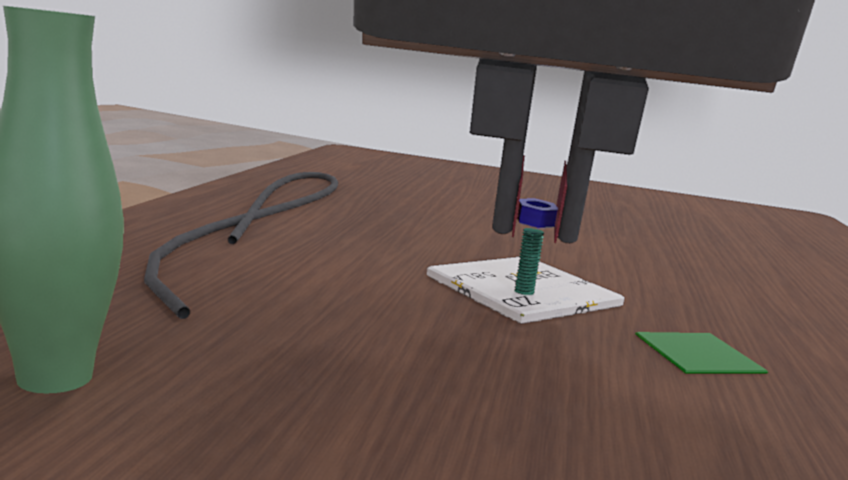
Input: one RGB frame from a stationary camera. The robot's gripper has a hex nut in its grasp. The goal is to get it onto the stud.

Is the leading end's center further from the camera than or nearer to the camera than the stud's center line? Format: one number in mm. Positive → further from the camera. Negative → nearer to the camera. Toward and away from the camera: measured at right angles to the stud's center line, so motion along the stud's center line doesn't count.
-4.1
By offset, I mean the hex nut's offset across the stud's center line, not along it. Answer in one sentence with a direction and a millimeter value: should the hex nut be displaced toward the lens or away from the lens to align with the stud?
It should be displaced 4.1 mm away from the lens.
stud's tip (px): (533, 230)
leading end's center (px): (534, 222)
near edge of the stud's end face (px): (533, 232)
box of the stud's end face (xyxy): [523, 227, 544, 233]
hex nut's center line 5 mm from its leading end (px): (537, 209)
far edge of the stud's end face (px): (534, 228)
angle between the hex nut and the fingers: 12.3°
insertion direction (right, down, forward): [-0.11, 0.96, 0.25]
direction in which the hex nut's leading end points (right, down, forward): [-0.14, 0.94, 0.31]
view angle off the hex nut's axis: 74.7°
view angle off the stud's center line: 77.4°
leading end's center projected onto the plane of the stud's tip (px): (533, 233)
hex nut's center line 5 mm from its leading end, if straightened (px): (536, 208)
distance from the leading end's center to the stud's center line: 4.2 mm
